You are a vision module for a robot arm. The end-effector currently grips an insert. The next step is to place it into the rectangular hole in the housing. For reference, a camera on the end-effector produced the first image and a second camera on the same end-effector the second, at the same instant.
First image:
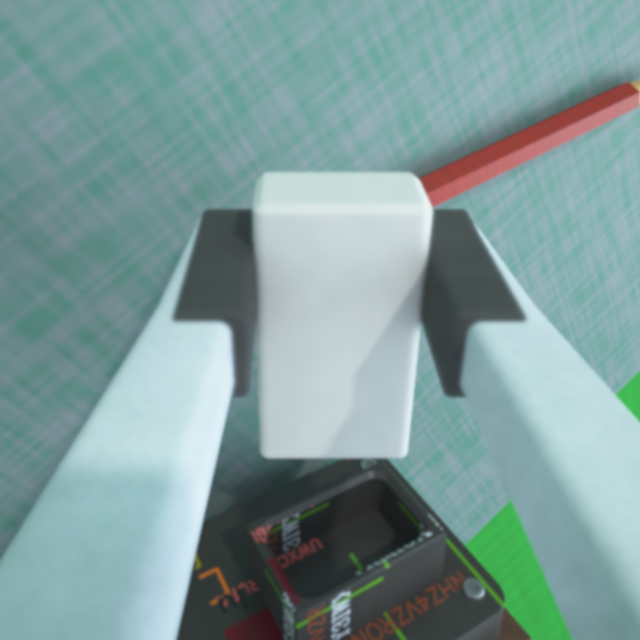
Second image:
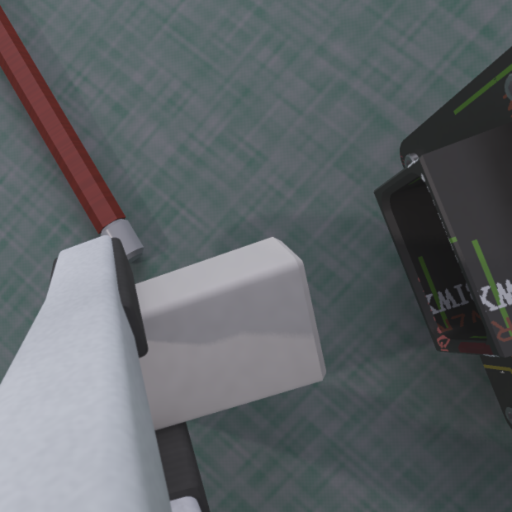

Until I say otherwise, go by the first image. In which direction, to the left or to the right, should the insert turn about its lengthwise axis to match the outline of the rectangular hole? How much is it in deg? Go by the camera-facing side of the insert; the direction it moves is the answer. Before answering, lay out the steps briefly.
Across its tip, its midline runs from [268, 433] to [395, 433]
Matched to the rectangular hole, that would run from [275, 456] to [383, 411]
So it's rolled about 29° to the left
So: right, 29°

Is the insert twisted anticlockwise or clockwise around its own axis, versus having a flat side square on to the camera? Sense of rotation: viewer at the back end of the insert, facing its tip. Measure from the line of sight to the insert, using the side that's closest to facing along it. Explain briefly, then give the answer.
Across its tip, its midline runs from [268, 433] to [395, 433]
Square to the camera, that would run from [268, 429] to [396, 436]
So it's rolled about 5° anticlockwise
So: anticlockwise

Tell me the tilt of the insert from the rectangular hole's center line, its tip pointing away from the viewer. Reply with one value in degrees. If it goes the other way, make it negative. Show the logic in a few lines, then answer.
If it were straight, the insert would be seen about 46° from end-on
It's seen about 45° from end-on
Its back end leans 46 - 45 = 1° toward the viewer, so its tip points away from the viewer
So: +1

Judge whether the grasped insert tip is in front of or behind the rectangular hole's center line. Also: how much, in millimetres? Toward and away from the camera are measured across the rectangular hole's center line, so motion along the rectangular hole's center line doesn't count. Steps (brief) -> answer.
The first image: tip at [331, 433], rectangular hole at [344, 528]
The second image: tip at [303, 306], rectangular hole at [428, 263]
Let g be the gap along the axis, d the offset away from the first image's camera, and s the offset to the right in the first image
s ≈ -2.6 mm
In the first image it looks 15.5 mm out along the axis: 0.62 g + 0.78 d + 0.01 s = 15.5
In the second image it looks 20.5 mm out along the axis: 0.92 g + 0.32 d - 0.22 s = 20.5
Solving: g = 20.4 mm, d = 3.7 mm
So: behind, 3.7 mm

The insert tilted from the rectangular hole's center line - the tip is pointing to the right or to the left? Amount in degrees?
left, 1°

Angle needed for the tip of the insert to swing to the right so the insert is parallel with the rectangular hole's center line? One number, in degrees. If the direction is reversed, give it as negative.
+1

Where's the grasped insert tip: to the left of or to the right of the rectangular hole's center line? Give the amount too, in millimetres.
left, 2.6 mm

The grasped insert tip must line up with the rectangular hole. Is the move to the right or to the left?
right

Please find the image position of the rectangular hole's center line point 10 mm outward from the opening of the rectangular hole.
[345, 491]

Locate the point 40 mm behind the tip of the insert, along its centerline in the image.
[338, 240]

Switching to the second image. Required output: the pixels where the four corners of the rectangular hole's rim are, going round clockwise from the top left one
[380, 199], [418, 174], [487, 343], [437, 340]

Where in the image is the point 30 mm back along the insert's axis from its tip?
[147, 356]

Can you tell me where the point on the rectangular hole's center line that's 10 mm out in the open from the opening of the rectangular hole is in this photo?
[368, 284]

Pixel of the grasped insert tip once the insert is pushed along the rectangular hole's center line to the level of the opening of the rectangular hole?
[417, 267]

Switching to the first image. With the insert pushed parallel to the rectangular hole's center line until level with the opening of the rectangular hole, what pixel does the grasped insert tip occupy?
[331, 511]

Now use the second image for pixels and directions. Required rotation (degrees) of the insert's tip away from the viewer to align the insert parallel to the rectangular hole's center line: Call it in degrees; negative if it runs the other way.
-1
